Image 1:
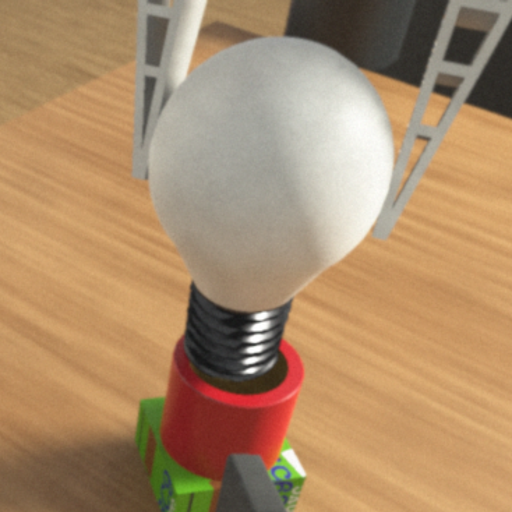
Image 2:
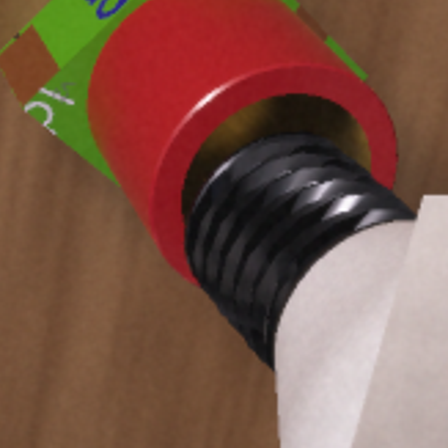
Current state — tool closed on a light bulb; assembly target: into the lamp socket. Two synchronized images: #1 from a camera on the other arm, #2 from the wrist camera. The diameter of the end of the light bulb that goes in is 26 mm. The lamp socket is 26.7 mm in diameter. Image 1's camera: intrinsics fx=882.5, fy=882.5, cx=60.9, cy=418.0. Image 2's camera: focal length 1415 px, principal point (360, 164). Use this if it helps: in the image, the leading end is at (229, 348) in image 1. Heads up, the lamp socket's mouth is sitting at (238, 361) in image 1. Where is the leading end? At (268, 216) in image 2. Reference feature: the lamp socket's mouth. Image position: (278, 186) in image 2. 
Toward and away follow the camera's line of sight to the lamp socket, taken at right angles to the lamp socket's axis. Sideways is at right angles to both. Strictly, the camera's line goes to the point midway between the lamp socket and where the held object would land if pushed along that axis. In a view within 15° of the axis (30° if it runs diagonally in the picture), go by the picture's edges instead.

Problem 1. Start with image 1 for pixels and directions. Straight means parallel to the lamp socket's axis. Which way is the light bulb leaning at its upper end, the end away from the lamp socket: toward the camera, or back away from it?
Toward the camera
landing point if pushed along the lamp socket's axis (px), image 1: (228, 352)
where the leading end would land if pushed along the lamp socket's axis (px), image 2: (264, 211)
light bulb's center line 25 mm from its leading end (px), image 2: (368, 315)
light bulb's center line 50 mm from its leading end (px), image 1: (261, 193)
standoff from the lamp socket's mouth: 1 mm
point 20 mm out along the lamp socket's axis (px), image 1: (252, 300)
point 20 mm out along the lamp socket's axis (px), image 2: (341, 266)
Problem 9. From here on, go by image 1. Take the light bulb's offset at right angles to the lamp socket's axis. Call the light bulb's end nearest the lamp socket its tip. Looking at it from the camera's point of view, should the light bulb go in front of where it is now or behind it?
front
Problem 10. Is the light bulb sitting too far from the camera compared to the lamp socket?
Yes
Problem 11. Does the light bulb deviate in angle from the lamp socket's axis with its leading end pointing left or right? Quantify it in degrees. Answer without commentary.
right, 1°
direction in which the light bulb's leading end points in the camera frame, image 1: [0.00, 0.63, 0.77]
